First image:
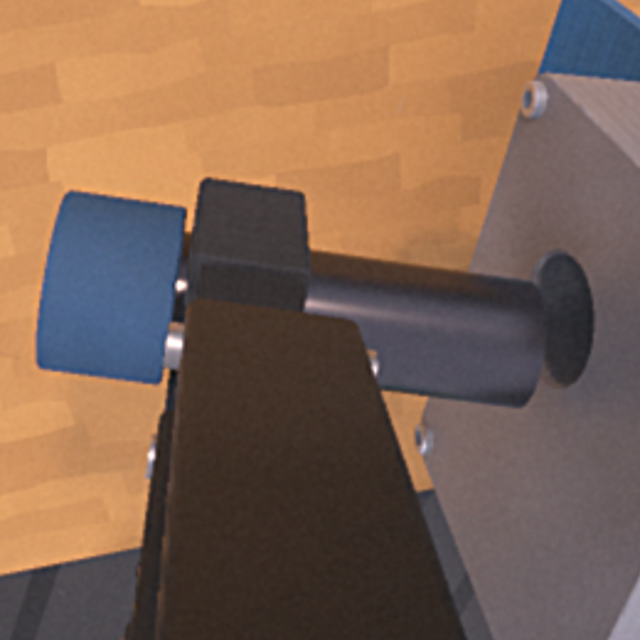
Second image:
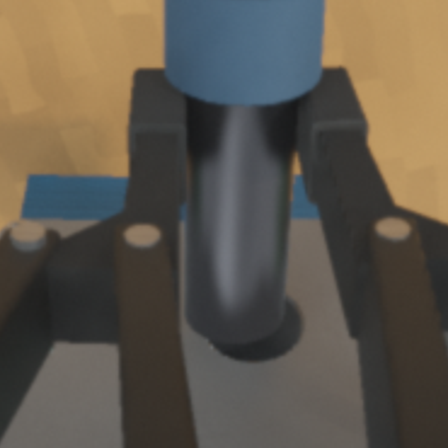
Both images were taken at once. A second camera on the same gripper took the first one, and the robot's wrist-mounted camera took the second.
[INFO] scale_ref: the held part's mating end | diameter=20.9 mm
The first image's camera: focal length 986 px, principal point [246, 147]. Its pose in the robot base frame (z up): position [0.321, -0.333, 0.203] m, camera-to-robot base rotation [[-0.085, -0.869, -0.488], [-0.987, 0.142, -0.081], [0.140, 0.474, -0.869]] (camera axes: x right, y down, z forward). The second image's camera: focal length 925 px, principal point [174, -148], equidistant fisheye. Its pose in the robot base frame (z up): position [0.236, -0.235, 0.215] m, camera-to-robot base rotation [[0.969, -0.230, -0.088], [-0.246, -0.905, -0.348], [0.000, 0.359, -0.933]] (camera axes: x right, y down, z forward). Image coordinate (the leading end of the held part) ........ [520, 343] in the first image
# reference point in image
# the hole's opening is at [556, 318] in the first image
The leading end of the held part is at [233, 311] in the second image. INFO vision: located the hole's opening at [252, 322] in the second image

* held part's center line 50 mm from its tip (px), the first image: [219, 301]
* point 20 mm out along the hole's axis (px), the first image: [442, 313]
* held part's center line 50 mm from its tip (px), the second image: [241, 105]
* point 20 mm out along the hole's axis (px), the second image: [257, 260]
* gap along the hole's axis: 5.6 mm
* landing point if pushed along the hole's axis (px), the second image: [232, 328]
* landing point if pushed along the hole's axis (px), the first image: [552, 344]

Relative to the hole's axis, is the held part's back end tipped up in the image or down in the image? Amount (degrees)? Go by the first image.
up, 5.4°

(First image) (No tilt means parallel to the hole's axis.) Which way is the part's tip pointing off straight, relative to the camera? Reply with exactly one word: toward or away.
toward

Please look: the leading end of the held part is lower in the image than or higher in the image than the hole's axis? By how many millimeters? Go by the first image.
lower, 4.3 mm

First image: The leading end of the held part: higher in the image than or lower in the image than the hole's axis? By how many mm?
lower, 4.3 mm
